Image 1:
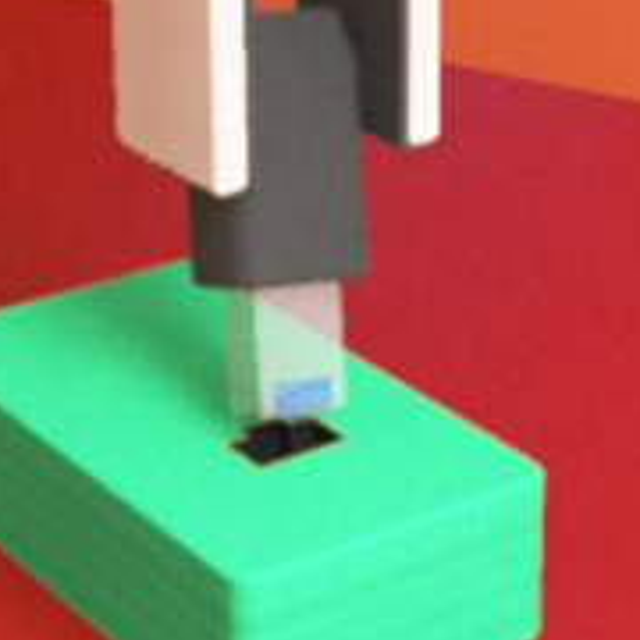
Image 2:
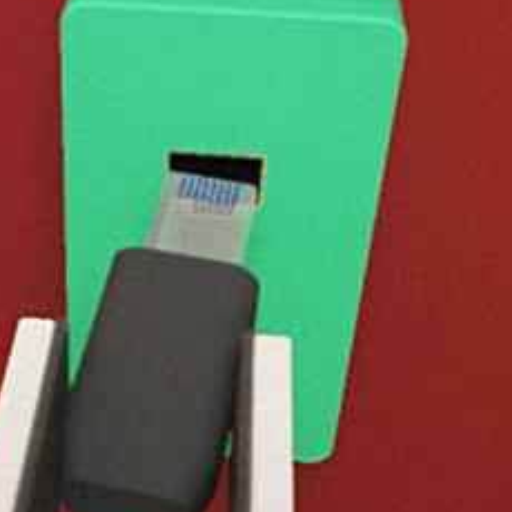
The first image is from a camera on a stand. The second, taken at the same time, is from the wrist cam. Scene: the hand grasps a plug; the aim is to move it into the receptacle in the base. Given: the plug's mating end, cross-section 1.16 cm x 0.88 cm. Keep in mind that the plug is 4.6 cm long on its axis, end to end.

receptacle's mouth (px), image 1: x=286, y=441
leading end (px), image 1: x=288, y=411
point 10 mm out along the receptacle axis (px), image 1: x=285, y=364
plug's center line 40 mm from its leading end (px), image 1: x=267, y=65
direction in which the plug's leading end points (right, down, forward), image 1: [0.06, 1.00, 0.04]
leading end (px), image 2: x=212, y=193
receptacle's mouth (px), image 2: x=214, y=178
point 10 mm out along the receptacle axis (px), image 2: x=211, y=221
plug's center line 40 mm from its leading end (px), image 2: x=138, y=461
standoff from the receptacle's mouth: 3.9 mm
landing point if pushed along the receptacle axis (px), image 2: x=213, y=177
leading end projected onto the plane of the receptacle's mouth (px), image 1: x=288, y=441
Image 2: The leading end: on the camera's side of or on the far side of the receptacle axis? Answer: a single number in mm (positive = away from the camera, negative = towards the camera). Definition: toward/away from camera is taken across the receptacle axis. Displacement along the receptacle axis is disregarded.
-0.2
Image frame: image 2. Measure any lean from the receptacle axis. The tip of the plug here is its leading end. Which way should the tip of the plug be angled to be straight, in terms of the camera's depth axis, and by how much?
Away from the camera, 18°
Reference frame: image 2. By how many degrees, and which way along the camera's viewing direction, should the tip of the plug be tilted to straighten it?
18° away from the camera
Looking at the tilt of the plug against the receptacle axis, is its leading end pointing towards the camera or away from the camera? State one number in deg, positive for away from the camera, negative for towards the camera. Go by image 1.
-20
